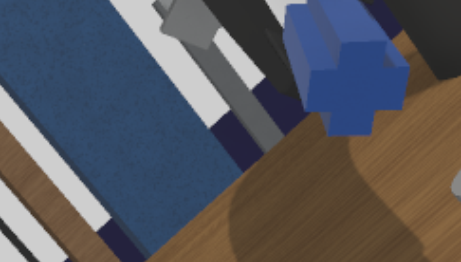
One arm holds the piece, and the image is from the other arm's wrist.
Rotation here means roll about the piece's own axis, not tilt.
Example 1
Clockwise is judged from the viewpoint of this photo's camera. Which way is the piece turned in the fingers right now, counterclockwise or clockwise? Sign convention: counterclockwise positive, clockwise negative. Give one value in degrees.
25.4
